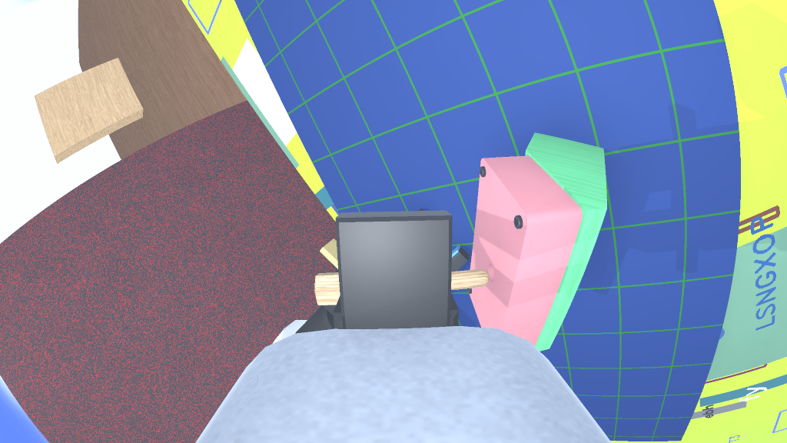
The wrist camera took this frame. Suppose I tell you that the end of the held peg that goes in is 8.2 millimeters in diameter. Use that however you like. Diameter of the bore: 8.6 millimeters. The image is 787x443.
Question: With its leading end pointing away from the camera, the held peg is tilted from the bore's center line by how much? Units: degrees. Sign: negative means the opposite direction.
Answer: +1
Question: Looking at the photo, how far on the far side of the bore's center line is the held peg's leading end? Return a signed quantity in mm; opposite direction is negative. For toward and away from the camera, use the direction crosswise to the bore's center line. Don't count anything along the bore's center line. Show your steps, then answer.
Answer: Leading end at (488, 277), bore at (491, 272)
Gap along the axis ≈ 3.1 mm
Pushed straight in, it lands at (495, 276)
Its miss has a component of 3.5 px nearer to the camera
Scale that way ≈ 0.69 px/mm
Offset = 3.5 / 0.69 = 5.1 mm
So: -5.1
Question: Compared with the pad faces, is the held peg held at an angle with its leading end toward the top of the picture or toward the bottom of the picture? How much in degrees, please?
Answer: 1 degree up
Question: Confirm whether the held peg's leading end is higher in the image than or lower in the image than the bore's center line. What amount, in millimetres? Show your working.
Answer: Leading end at (488, 277), bore at (491, 272)
Gap along the axis ≈ 3.1 mm
Pushed straight in, it lands at (495, 276)
Its miss has a component of 4.0 px toward the bottom of the picture
Scale that way ≈ 2.14 px/mm
Offset = 4.0 / 2.14 = 1.9 mm
So: 1.9 mm lower
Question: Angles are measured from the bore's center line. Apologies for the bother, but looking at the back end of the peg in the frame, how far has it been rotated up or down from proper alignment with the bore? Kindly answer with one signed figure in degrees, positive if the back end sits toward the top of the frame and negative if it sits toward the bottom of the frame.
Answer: +3°
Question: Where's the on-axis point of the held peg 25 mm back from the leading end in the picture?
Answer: (435, 282)
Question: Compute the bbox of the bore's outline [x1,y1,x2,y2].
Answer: [488, 263, 494, 281]
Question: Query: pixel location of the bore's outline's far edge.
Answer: (488, 273)
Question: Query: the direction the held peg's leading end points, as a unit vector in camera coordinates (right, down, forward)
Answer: [1.00, -0.05, 0.08]
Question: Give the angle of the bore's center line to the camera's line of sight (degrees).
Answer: 72
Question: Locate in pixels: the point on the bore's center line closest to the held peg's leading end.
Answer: (485, 273)
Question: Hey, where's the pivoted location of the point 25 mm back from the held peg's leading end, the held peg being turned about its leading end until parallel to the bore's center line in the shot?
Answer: (435, 284)
